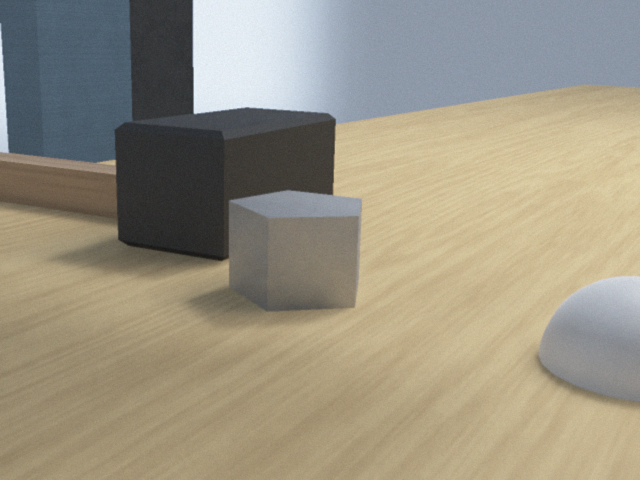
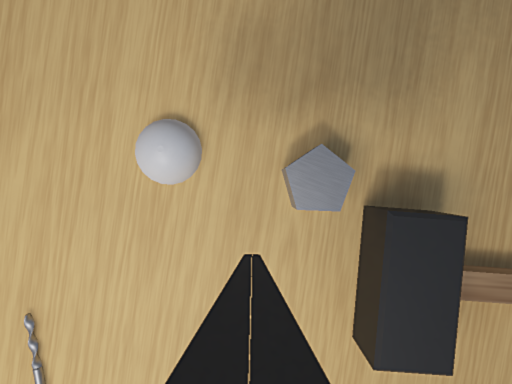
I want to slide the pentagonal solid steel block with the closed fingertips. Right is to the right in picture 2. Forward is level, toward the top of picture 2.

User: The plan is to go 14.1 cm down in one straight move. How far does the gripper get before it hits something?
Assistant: About 12.3 cm
